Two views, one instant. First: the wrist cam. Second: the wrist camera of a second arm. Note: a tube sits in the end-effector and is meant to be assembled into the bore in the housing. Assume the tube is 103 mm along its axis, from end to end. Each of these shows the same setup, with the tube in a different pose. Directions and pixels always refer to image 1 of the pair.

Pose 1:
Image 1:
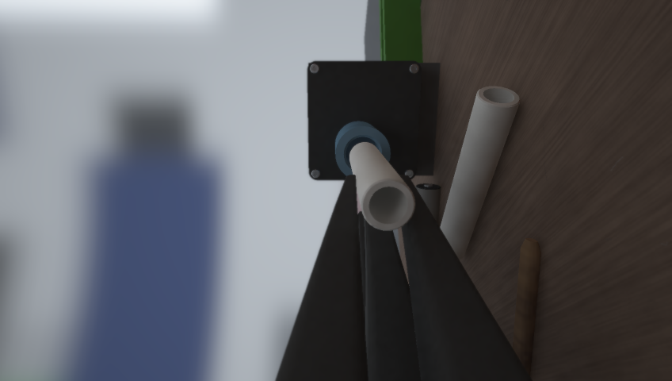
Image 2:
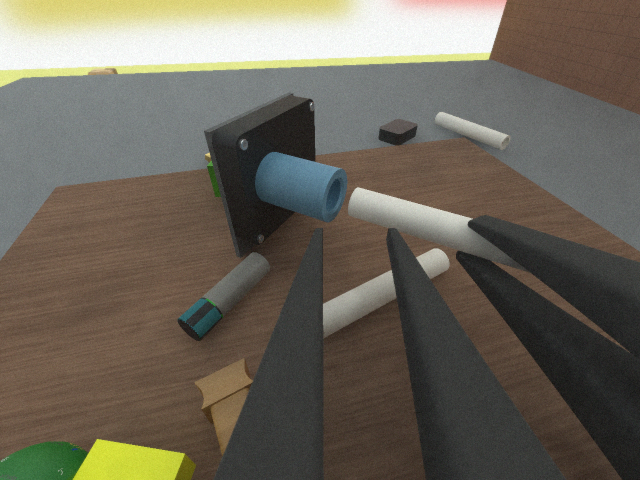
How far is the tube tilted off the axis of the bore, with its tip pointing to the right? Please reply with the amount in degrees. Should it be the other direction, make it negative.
0
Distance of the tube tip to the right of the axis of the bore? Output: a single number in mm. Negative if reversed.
0.0
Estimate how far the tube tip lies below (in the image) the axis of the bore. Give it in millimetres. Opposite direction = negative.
0.0
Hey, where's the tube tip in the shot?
(364, 157)
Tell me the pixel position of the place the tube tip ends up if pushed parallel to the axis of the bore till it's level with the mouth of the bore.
(362, 154)
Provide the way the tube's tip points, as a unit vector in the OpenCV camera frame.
[0.00, -0.24, 0.97]

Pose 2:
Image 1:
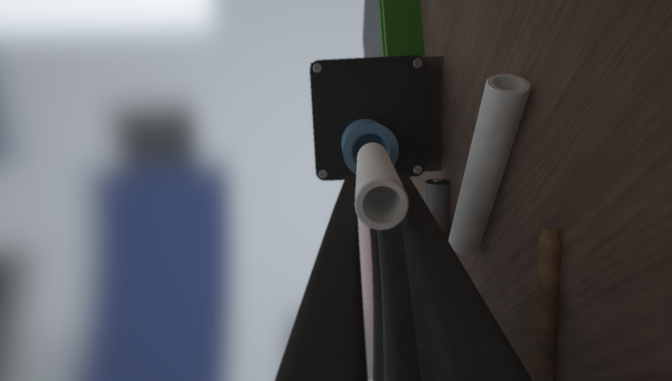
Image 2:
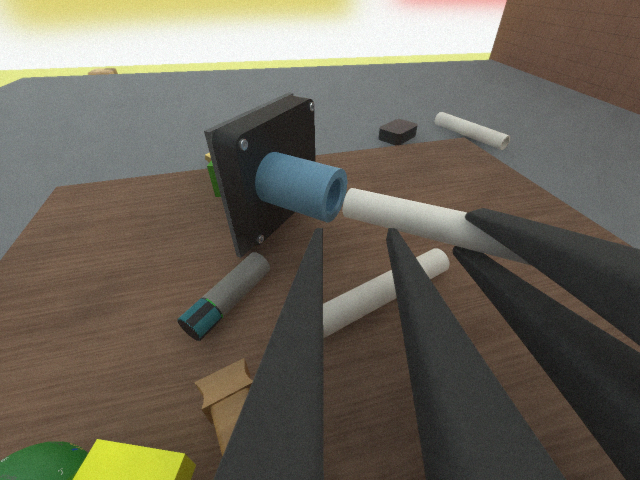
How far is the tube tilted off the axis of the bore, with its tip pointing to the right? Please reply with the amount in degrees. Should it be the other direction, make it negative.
4
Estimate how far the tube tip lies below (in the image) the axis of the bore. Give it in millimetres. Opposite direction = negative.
2.4
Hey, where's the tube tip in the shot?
(372, 157)
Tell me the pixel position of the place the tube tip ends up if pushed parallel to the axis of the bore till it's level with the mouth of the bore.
(370, 155)
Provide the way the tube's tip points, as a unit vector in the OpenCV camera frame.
[0.06, -0.23, 0.97]

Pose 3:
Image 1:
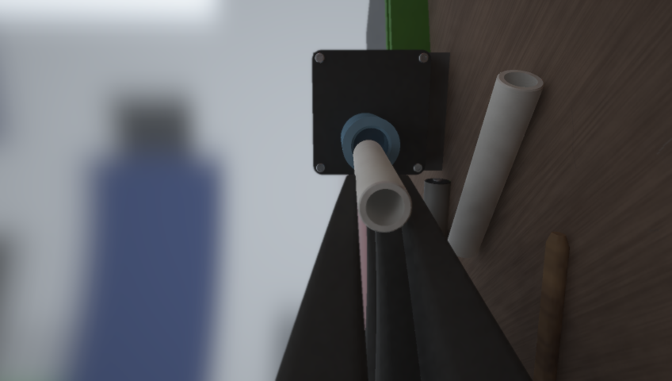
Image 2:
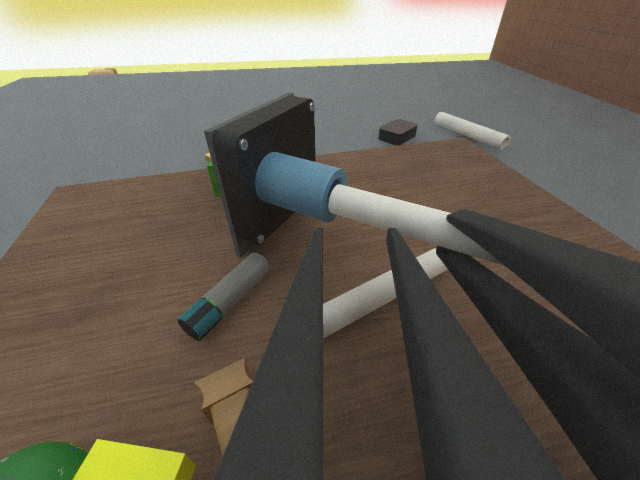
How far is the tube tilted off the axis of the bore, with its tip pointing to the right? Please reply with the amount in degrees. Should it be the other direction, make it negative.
2
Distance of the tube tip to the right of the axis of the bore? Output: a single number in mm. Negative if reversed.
-1.8
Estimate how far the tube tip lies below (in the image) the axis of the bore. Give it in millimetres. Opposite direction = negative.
5.0
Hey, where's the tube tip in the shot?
(368, 155)
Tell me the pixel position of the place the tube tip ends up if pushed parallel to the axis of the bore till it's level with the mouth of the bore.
(367, 154)
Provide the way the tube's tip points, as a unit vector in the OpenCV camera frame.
[0.03, -0.26, 0.97]

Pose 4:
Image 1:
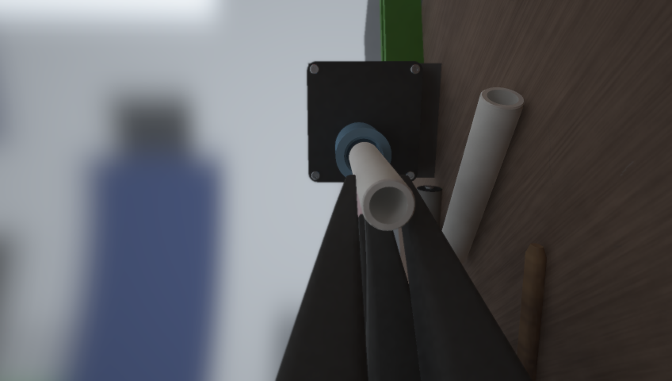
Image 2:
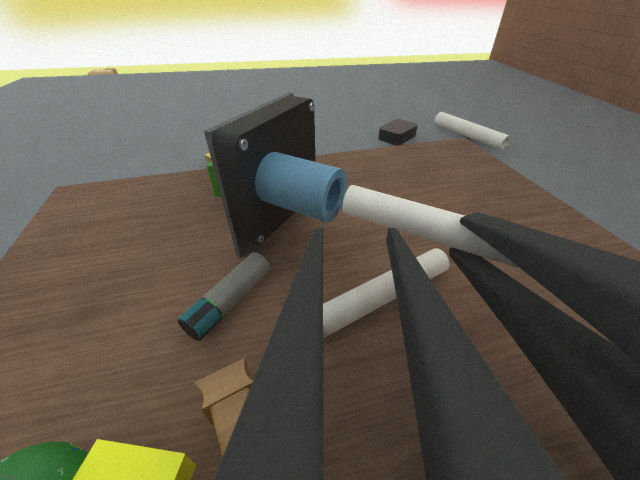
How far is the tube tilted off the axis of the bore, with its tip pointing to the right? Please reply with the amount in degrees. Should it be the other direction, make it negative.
0
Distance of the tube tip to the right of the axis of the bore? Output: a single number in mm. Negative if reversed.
-0.3
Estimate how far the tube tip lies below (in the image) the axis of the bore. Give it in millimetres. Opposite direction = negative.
-0.7
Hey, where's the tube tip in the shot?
(364, 157)
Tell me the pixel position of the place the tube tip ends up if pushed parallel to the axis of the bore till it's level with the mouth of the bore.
(363, 155)
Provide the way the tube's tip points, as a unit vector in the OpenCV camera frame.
[0.00, -0.24, 0.97]

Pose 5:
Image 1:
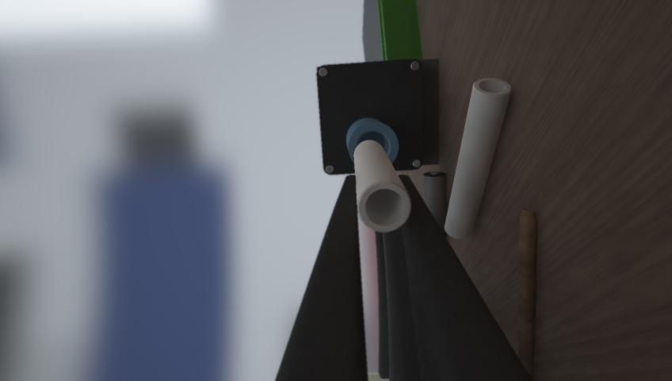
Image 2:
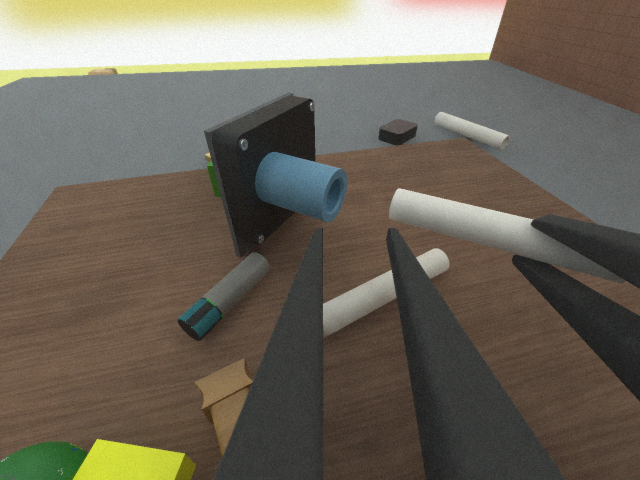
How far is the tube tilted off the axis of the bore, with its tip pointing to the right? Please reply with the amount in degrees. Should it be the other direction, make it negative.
2
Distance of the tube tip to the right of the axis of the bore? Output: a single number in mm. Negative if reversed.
-6.1
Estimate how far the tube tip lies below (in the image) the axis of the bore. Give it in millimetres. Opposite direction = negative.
-0.1
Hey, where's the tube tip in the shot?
(369, 155)
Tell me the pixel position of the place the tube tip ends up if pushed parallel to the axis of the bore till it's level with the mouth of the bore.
(364, 147)
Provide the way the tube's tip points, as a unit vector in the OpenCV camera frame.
[0.04, -0.26, 0.97]

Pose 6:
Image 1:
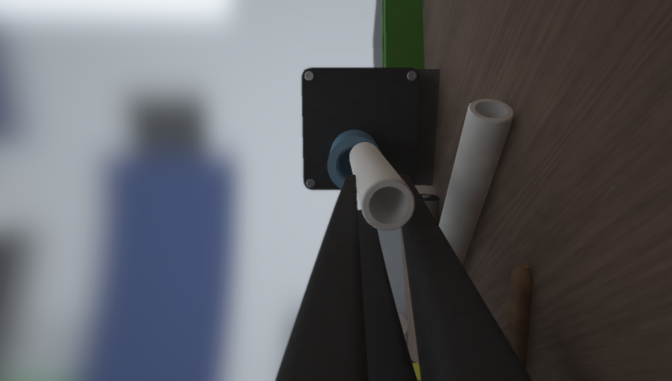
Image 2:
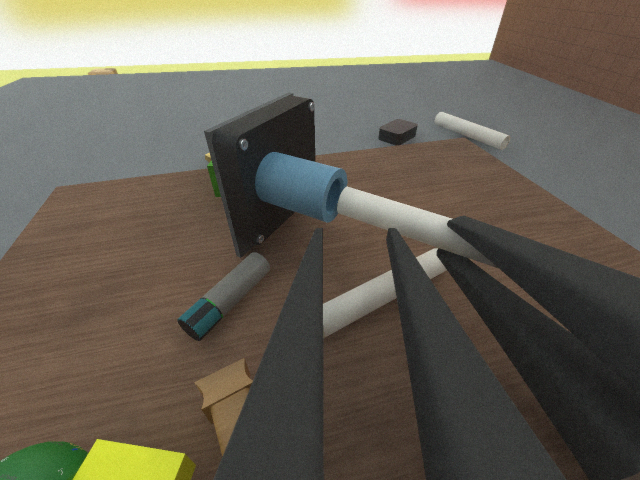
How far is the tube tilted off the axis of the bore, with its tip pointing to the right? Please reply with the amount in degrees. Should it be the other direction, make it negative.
-2
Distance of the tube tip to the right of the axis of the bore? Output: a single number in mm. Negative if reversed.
5.0
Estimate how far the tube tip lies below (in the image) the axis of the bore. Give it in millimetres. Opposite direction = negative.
-5.4
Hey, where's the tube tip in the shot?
(364, 157)
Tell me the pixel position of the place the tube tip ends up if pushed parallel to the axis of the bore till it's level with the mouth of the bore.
(364, 156)
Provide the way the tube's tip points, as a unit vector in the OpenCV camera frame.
[0.00, -0.24, 0.97]
